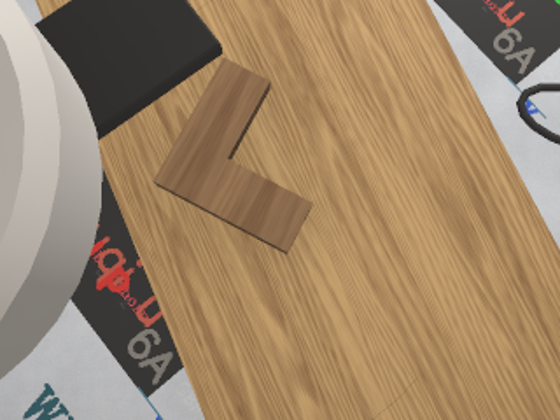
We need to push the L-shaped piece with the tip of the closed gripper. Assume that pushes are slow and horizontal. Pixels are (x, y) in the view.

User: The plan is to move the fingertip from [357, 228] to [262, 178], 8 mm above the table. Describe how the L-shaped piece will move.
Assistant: It slides along with almost no turn.
